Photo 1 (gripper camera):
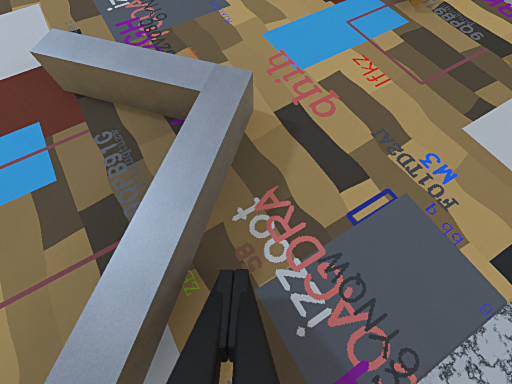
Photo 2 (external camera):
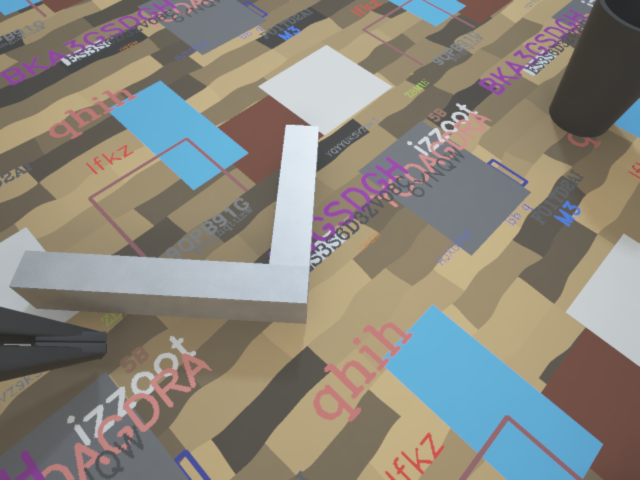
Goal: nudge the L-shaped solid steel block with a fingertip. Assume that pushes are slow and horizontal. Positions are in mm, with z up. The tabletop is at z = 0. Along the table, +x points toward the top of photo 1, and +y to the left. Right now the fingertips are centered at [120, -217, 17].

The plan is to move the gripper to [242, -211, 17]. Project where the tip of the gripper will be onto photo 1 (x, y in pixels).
[231, 79]

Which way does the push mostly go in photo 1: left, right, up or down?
up

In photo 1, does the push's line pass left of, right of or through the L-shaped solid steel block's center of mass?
Right of it

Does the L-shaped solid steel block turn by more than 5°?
Yes
